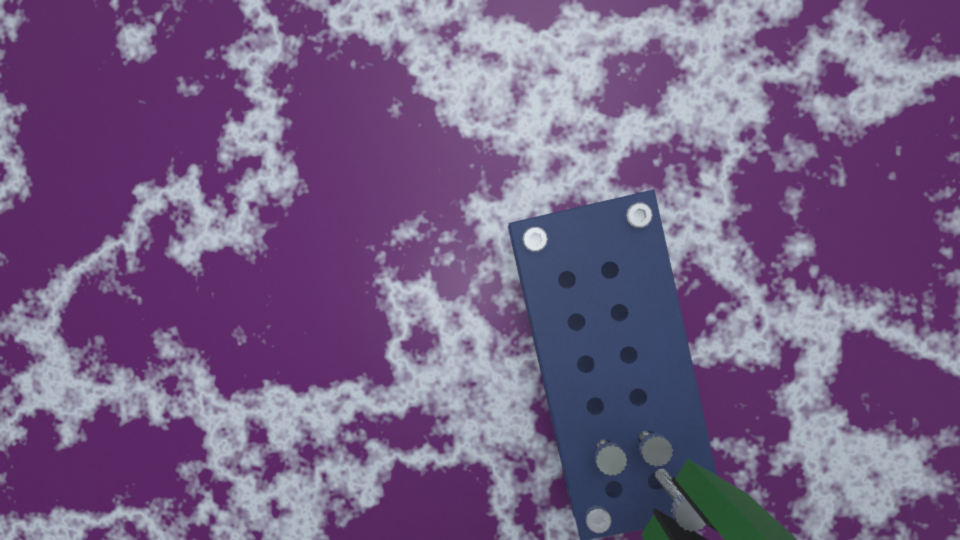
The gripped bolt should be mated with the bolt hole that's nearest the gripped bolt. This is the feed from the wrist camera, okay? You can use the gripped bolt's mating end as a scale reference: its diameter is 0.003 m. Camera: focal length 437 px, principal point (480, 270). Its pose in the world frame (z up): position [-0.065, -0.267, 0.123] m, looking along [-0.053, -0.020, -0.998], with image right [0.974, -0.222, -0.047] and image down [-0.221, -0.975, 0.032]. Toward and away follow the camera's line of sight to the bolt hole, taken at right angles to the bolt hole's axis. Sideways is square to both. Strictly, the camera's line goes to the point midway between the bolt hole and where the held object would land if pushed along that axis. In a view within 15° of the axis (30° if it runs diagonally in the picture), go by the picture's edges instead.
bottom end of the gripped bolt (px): (661, 474)
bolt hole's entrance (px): (656, 481)
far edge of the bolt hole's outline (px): (661, 488)
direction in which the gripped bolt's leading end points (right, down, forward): [0.04, -0.01, 1.00]
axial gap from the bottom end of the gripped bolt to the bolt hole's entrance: 0 mm
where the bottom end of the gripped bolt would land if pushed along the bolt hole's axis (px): (660, 473)
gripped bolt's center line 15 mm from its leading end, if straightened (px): (686, 508)

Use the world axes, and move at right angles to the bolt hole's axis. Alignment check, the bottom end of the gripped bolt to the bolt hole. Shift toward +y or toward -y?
-y

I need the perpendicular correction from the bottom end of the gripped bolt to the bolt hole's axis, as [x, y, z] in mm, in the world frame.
[-1.4, -1.6, 0.0]

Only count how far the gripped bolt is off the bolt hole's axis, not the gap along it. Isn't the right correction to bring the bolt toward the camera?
No

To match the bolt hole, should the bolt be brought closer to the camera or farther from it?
Farther

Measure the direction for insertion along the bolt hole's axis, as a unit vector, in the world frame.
[0.00, 0.00, -1.00]

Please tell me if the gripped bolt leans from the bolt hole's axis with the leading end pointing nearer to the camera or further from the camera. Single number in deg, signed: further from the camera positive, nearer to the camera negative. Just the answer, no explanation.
0.7

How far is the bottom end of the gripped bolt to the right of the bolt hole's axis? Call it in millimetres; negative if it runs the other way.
2
